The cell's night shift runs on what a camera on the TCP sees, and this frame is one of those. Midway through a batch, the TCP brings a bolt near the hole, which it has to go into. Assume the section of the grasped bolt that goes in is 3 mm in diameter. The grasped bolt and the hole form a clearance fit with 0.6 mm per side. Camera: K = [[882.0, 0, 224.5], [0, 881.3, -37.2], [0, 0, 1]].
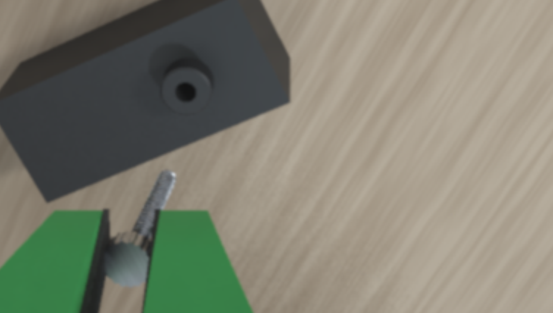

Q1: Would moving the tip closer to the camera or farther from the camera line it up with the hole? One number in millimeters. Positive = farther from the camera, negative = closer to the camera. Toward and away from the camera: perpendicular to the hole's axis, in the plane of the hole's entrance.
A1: -3.4

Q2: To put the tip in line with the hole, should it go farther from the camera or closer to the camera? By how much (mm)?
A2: 3.4 mm closer
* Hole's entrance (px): (185, 92)
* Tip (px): (167, 177)
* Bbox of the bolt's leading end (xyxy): [159, 169, 176, 185]
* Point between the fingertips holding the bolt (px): (133, 229)
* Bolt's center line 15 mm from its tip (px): (144, 225)
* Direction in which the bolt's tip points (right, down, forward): [0.16, -0.25, 0.96]
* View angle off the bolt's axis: 30.8°
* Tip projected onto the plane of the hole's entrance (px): (185, 108)
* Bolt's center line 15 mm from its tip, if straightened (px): (153, 229)
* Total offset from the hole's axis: 3.5 mm
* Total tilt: 5.7°
